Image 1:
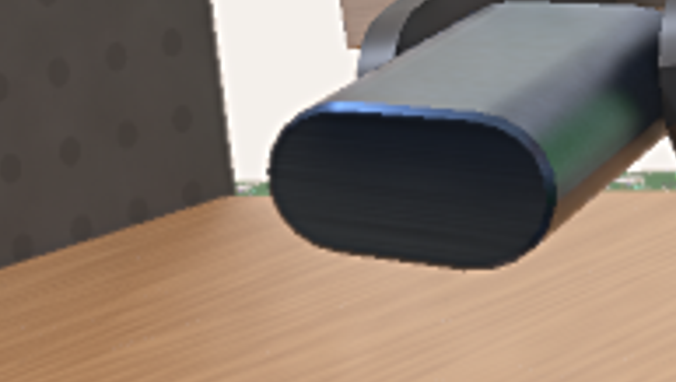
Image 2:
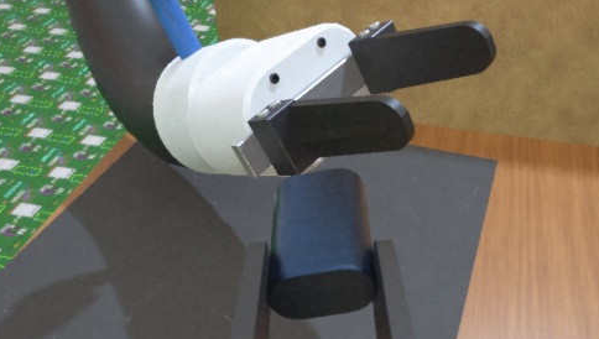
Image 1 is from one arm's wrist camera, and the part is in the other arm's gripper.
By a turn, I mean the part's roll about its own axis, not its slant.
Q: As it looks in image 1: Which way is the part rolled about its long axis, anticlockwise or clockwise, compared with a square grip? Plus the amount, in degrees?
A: 10.3 degrees clockwise
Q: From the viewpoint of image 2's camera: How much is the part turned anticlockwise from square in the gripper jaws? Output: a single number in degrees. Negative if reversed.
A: +10.3
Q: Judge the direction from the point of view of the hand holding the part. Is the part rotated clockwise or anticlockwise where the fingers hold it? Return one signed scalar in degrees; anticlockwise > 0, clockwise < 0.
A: +10.3
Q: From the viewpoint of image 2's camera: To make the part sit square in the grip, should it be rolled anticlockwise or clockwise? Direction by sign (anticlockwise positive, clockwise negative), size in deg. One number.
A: -10.3
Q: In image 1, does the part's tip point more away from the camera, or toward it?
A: toward
